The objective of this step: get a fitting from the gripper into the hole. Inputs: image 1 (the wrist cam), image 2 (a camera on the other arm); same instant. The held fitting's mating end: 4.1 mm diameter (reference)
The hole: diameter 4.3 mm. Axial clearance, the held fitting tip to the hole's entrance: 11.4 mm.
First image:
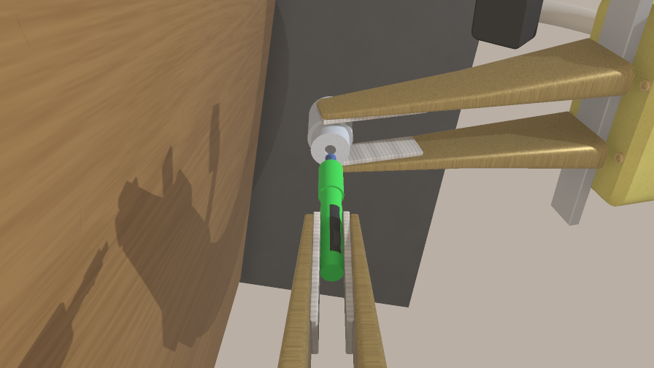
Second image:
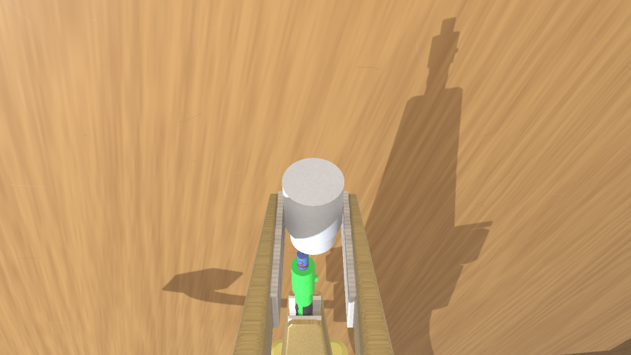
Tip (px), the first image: [330, 158]
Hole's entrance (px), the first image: [330, 150]
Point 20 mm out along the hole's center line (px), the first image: [330, 179]
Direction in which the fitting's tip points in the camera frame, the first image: [0.00, -0.59, 0.81]
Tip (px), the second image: [302, 254]
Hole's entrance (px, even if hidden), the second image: [313, 235]
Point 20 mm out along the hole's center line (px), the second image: [313, 266]
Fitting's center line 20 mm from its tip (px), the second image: [303, 282]
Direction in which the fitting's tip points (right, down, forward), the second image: [0.00, -0.65, -0.76]
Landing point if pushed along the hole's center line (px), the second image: [302, 235]
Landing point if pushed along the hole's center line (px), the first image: [330, 142]

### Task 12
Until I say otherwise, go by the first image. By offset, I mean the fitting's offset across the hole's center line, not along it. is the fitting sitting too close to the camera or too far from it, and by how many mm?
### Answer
too close to the camera, 3.7 mm

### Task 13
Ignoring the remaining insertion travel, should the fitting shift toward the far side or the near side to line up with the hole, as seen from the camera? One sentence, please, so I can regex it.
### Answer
It should shift toward the far side.

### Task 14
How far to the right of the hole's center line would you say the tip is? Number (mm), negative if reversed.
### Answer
0.1
